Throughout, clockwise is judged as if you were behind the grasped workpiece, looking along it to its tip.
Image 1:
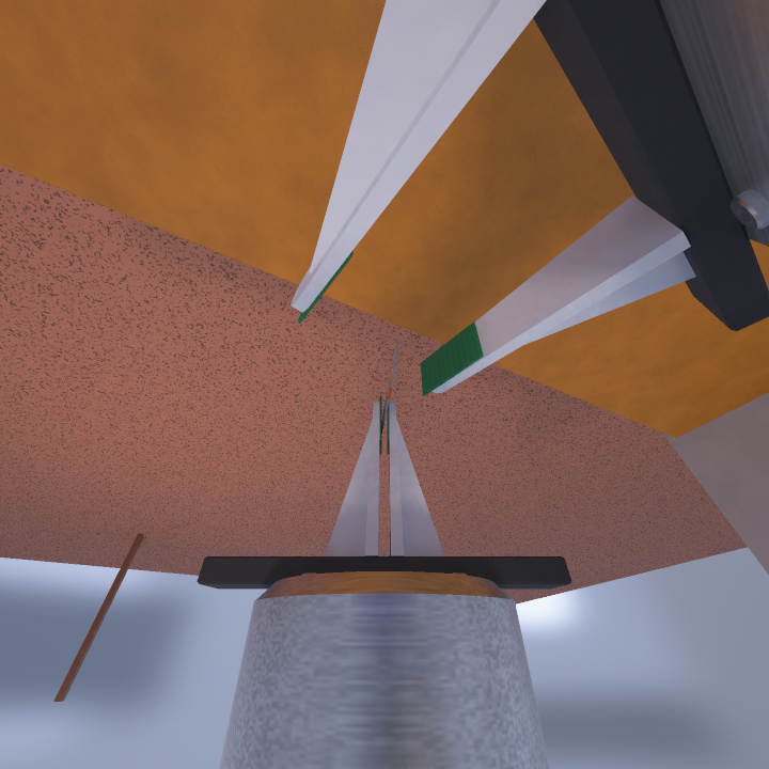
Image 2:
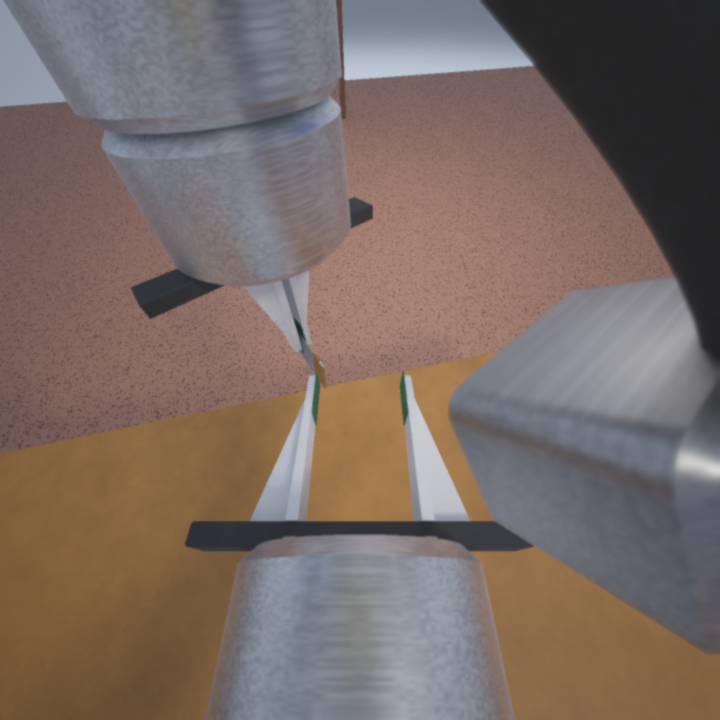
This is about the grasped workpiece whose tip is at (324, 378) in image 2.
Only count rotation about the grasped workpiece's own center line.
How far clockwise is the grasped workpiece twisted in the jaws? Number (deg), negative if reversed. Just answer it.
-7
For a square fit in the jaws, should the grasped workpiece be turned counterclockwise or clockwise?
Clockwise
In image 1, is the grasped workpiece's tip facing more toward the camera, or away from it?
Toward
